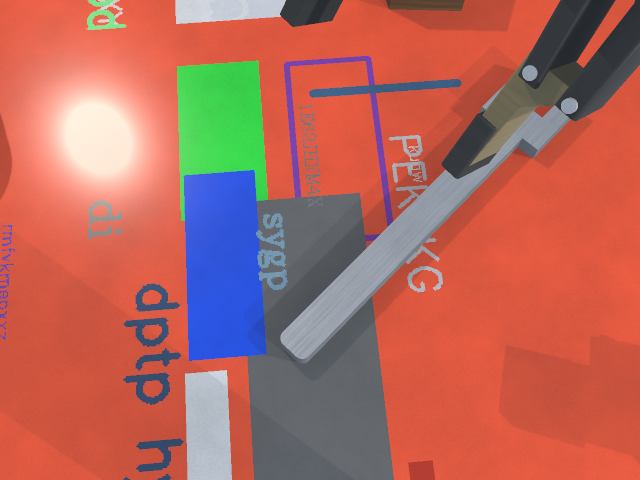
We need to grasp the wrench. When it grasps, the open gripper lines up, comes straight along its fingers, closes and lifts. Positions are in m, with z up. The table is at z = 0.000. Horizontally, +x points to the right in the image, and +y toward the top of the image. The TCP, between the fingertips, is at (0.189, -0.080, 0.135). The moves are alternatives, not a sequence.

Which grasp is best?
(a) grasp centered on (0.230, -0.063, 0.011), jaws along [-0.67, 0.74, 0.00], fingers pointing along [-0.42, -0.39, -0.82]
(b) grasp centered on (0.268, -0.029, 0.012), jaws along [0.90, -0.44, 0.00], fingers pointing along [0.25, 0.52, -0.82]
(a)
